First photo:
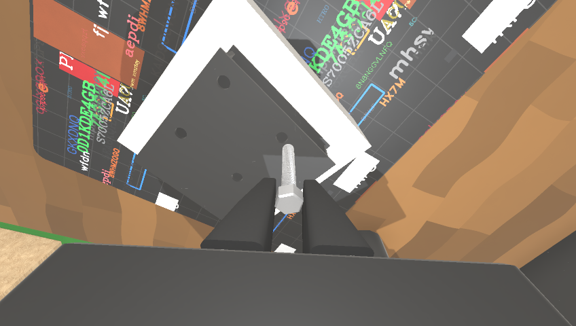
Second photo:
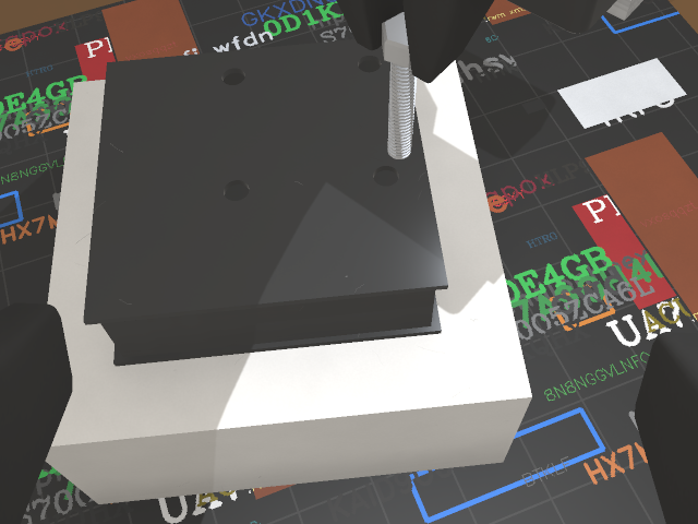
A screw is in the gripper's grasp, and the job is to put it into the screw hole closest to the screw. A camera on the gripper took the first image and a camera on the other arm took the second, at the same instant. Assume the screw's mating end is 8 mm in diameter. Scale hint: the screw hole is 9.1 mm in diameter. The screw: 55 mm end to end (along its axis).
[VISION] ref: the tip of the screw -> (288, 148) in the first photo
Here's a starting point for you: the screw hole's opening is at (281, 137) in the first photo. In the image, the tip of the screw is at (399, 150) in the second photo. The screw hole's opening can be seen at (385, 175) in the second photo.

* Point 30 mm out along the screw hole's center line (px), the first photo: (279, 157)
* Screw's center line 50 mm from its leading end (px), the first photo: (289, 198)
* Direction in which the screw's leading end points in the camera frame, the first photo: [-0.01, -0.54, 0.84]
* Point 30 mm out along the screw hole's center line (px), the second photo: (386, 118)
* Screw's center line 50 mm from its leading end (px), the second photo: (405, 41)
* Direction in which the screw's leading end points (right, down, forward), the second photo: [0.02, 0.47, 0.88]
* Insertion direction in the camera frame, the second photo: [0.04, 0.52, 0.86]
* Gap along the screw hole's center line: 0.018 m
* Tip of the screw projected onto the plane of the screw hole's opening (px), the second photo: (398, 183)
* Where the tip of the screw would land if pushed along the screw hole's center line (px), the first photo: (288, 137)
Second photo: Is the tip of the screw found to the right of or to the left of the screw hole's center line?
Right
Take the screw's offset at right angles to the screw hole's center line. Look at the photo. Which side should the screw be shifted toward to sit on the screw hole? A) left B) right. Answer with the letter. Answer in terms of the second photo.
A
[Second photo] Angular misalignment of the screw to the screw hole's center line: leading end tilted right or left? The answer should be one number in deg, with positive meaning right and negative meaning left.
-1
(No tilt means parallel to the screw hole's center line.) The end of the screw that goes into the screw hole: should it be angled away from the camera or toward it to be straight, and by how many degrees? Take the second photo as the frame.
Toward the camera, 3°
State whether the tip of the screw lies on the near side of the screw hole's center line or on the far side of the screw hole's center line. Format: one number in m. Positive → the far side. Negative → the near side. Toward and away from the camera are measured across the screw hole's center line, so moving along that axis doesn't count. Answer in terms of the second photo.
-0.003
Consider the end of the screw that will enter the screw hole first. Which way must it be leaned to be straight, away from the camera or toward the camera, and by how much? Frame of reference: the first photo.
Away from the camera, 2°
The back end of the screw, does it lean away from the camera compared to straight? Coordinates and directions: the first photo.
Yes
